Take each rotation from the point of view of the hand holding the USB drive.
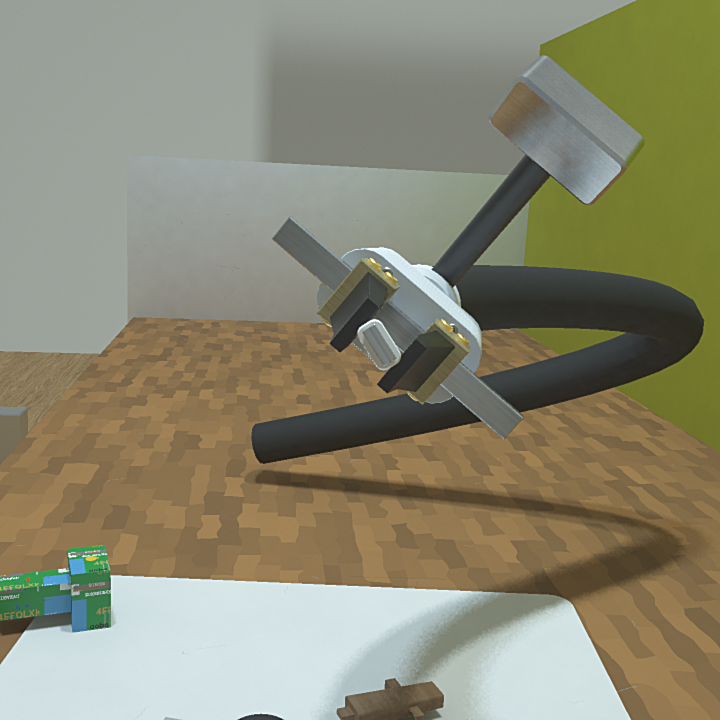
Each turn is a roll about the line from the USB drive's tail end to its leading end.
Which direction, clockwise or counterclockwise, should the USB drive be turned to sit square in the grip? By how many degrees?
clockwise, 17.0°
